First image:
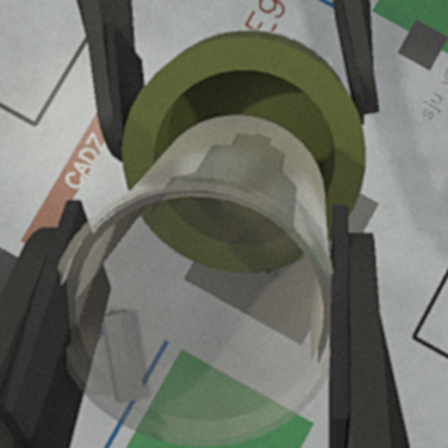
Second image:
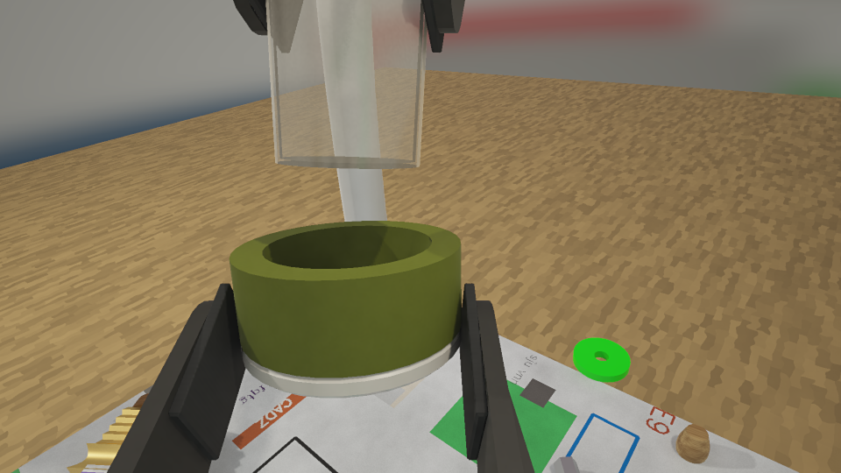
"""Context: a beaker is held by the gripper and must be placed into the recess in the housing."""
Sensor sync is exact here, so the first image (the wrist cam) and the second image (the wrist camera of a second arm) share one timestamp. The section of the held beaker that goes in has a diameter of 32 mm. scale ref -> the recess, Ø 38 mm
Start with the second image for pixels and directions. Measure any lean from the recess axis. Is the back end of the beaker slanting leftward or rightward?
It slants rightward.
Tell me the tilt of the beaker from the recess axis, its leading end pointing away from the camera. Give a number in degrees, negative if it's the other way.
-1.1
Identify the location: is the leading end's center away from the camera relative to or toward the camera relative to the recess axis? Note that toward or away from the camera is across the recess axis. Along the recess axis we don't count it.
away
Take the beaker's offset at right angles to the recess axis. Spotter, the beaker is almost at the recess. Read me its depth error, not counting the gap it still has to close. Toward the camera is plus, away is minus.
-3 mm
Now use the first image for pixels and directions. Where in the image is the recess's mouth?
[245, 159]
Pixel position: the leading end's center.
[239, 198]
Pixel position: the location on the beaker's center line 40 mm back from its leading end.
[203, 301]
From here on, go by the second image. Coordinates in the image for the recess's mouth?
[349, 243]
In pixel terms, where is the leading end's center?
[349, 163]
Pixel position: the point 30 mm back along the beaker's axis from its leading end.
[349, 21]
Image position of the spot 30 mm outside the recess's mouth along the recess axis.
[339, 107]
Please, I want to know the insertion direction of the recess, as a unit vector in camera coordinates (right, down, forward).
[0.03, 0.97, 0.24]
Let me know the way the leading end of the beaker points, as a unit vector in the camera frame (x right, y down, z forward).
[-0.03, 0.98, 0.21]
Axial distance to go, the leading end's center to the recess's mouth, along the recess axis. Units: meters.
0.018 m
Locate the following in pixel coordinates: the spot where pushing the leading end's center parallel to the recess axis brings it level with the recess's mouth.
[354, 240]
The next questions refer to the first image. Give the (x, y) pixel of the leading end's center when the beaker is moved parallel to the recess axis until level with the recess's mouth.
[244, 172]
